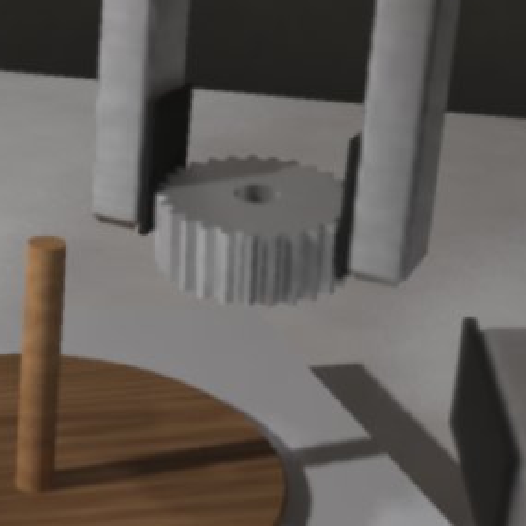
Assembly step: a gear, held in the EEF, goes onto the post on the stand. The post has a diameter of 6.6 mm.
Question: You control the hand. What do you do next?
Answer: Swing the gear's tail end 3° right and 6° away from the camera, pivoting on its bottom. Move the gear 33.7 mm left and 12.4 mm away from the camera. Then guide it straight on.
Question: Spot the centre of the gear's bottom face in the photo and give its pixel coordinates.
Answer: [253, 260]
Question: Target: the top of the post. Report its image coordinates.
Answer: [47, 242]
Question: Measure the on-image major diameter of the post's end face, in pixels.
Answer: 39 px
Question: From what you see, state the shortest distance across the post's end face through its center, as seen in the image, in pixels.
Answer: 14 px
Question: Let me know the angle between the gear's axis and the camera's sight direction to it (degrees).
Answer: 63°
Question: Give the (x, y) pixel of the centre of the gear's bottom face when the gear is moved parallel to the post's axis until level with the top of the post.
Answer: [251, 285]
